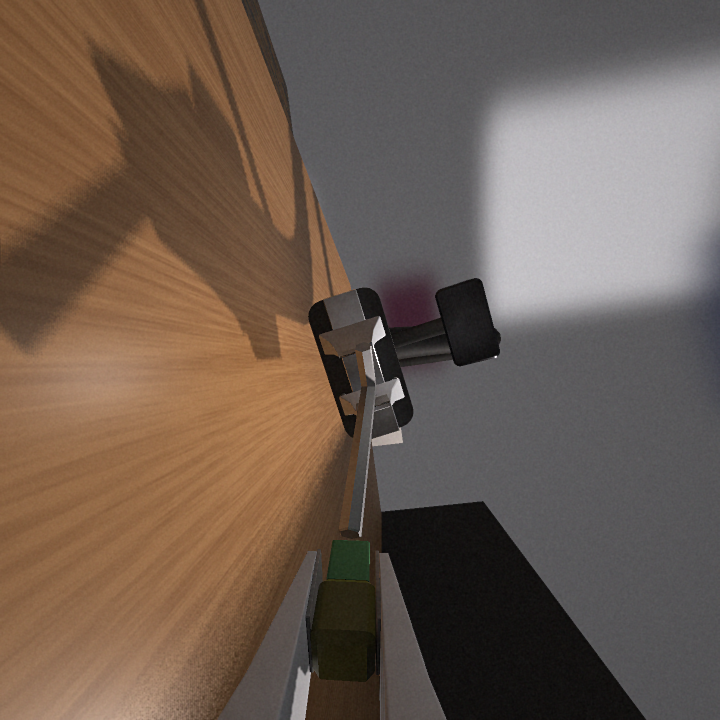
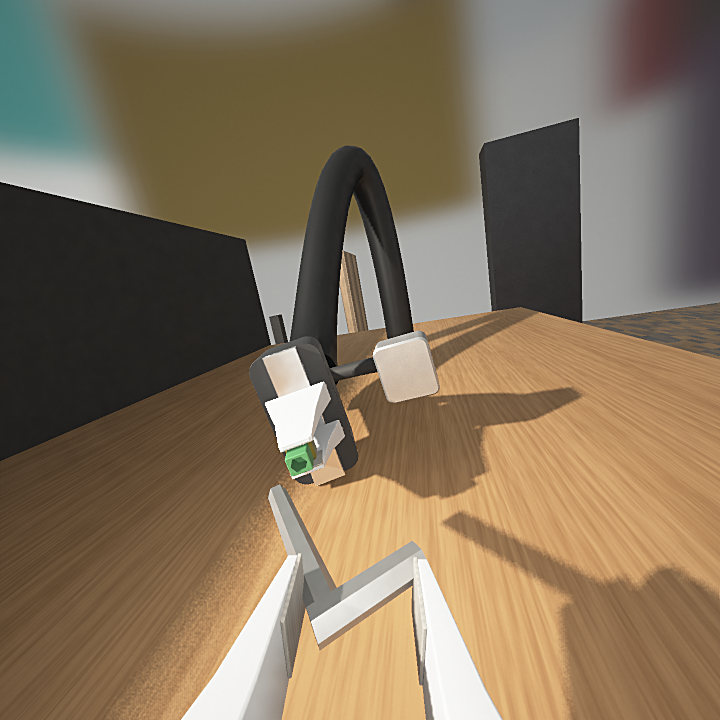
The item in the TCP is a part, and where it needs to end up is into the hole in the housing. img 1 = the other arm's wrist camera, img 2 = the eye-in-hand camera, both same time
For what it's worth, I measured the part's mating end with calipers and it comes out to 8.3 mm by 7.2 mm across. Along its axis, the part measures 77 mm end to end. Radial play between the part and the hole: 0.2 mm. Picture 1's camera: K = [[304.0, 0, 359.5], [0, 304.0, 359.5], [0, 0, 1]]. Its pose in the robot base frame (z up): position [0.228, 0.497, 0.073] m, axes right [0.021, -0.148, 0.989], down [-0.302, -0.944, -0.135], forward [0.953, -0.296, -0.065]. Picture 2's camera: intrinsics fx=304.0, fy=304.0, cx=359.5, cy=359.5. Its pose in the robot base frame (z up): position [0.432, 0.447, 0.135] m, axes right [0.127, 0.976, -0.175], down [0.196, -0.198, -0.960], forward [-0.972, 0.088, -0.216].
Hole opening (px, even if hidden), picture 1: (351, 555)
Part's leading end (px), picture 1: (349, 534)
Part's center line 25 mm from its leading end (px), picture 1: (358, 468)
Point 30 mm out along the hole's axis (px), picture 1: (357, 481)
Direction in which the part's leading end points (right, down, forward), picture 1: [-0.11, 0.61, -0.79]
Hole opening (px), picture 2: (298, 464)
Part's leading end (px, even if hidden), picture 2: (277, 493)
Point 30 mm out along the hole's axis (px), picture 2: (293, 502)
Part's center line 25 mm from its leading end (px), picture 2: (288, 519)
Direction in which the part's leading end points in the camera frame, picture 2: [-0.41, 0.02, 0.91]
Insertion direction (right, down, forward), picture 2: [-0.12, -0.17, 0.98]
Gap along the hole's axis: 16 mm
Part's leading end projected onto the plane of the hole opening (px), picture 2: (281, 474)
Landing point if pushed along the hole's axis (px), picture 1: (345, 580)

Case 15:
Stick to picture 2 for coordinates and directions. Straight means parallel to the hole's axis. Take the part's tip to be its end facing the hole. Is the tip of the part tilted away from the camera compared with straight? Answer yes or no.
yes

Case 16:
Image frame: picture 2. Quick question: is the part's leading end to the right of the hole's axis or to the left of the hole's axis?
Left

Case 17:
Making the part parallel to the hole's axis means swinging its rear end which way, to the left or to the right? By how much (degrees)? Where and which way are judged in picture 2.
15 degrees left

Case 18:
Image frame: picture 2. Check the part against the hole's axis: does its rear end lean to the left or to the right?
Right

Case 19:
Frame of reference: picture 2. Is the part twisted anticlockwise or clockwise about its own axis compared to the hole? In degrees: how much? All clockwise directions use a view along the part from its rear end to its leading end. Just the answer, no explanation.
6 degrees clockwise

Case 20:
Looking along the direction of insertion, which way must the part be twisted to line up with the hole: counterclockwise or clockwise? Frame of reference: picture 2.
counterclockwise

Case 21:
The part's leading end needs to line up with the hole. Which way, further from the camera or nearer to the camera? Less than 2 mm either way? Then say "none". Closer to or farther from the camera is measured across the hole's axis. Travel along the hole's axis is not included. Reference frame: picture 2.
Nearer

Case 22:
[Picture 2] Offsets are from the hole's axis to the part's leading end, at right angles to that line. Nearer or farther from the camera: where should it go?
nearer
